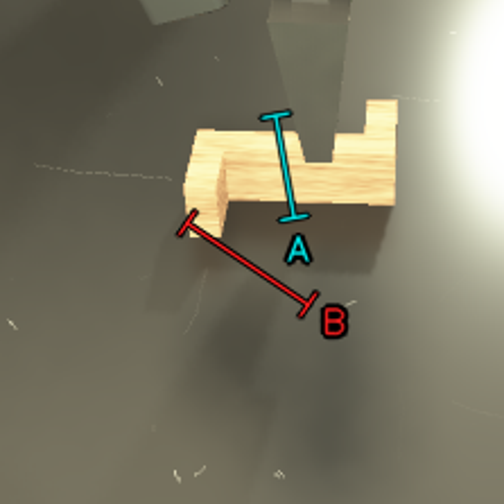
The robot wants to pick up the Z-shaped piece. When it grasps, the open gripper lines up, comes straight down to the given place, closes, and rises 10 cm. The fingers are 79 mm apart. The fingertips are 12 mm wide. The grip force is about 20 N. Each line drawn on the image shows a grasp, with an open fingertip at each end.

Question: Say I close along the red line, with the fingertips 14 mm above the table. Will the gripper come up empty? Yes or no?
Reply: Yes
